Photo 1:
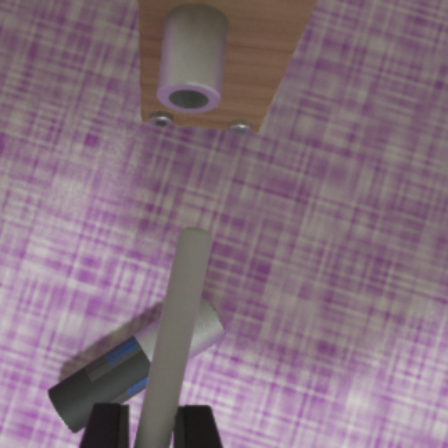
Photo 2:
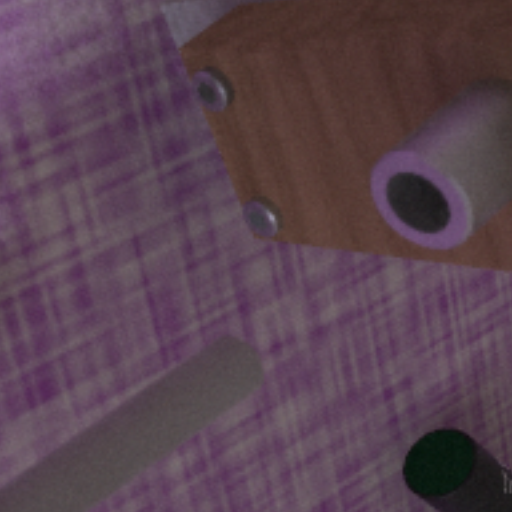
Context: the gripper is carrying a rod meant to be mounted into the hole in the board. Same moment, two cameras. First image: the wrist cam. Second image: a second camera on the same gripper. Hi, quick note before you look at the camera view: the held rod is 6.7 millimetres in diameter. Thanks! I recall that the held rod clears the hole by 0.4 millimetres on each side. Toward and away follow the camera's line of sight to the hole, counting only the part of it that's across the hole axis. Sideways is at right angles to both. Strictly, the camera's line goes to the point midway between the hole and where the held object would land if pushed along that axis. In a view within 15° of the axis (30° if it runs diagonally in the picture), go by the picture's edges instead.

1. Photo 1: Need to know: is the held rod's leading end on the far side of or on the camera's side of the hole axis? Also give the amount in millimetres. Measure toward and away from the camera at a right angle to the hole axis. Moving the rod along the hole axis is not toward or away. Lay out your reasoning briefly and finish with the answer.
Photo 1: leading end at (196, 230), hole at (188, 99)
Photo 2: leading end at (245, 358), hole at (417, 203)
Let g be the gap along the axis, d the offset away from photo 1's camera, and s the offset to the right in photo 1
s ≈ 4.1 mm
In photo 1 it looks 23.0 mm out along the axis: 0.9 g + 0.43 d - 0.01 s = 23.0
In photo 2 it looks 0.7 mm across the axis (down is positive): -0.55 d + 0.83 s = 0.7
Solving: g = 23.3 mm, d = 4.9 mm
So: far side, 4.9 mm
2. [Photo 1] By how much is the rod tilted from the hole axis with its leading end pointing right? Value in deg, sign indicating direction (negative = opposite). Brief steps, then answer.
Leading end at (196, 230)
30 mm back along its center line: (164, 384)
If it were straight, that would be at (180, 386)
The difference has a component of 16.2 px left
At about 5.31 px/mm, that's 16.2 / 5.31 = 3.1 mm
Its back end leans asin(3.1 / 30) = 6° that way, so its leading end points right
So: 6
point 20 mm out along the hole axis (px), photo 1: (177, 204)
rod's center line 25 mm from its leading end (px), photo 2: (60, 487)
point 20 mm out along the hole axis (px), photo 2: (287, 313)
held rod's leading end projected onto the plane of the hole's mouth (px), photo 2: (391, 233)
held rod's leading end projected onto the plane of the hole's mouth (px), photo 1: (208, 113)
